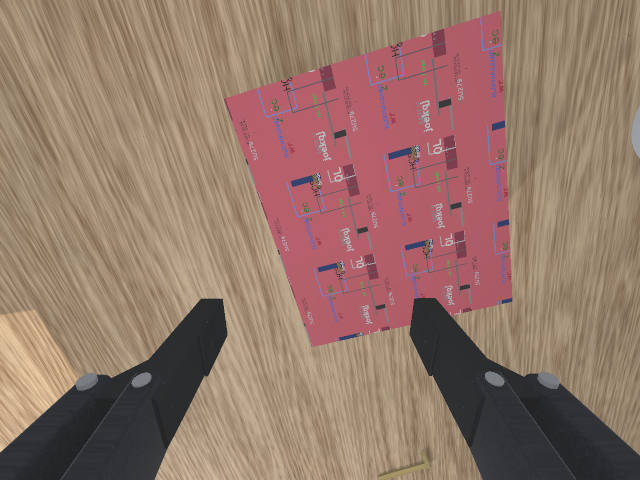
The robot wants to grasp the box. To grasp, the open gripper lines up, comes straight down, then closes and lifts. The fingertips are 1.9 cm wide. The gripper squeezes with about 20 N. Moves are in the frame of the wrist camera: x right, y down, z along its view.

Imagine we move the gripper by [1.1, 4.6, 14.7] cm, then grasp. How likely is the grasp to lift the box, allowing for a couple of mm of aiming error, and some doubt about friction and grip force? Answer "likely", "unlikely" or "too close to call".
unlikely
